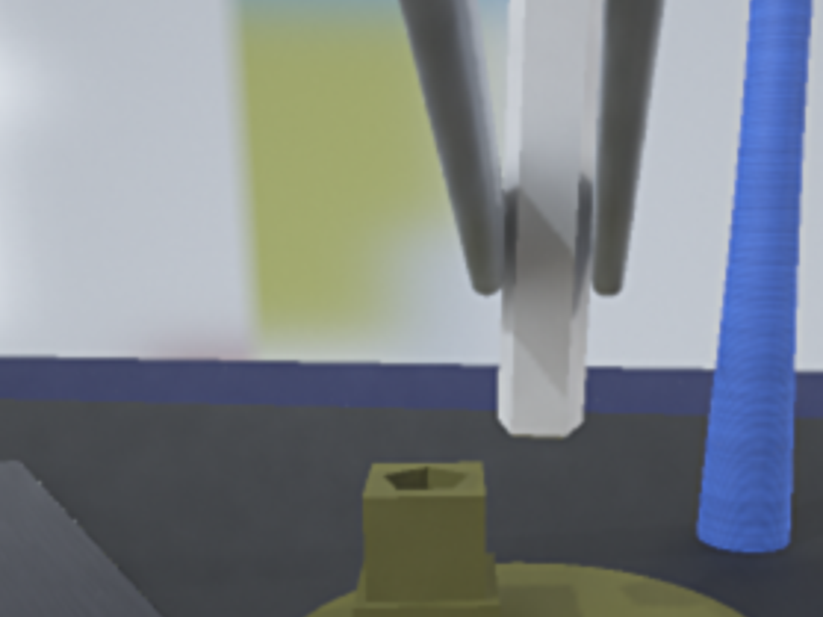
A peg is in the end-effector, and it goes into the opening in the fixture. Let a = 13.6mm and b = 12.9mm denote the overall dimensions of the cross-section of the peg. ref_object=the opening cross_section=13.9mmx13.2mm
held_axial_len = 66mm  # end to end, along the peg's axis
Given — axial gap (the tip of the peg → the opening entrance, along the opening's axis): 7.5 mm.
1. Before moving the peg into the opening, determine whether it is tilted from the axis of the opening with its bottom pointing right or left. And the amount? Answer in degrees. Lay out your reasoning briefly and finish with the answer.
Bottom at (539, 428)
50 mm back along its center line: (553, 90)
If it were straight, that would be at (543, 92)
The difference has a component of 9.2 px right
At about 6.97 px/mm, that's 9.2 / 6.97 = 1.3 mm
Its top leans asin(1.3 / 50) = 1° that way, so its bottom points left
=> Left, 1°
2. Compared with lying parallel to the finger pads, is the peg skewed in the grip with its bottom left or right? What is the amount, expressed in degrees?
Left, 2°
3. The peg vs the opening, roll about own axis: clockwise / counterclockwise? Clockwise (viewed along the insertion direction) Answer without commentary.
Clockwise
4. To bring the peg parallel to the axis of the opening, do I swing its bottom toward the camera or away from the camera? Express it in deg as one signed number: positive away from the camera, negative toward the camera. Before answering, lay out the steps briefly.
If it were straight, the peg would be seen about 77° from end-on
It's seen about 73° from end-on
Its top leans 77 - 73 = 4° toward the camera, so its bottom points away from the camera
=> -4
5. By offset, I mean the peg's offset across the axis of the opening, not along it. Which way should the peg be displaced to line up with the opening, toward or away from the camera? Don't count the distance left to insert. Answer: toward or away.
toward
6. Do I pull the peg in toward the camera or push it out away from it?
Pull it in toward the camera, 2.5 mm.
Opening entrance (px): (425, 478)
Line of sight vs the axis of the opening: 74°
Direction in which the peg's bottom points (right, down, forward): [-0.03, 0.94, 0.34]
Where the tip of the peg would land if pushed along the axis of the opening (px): (538, 473)
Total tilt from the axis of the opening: 5°
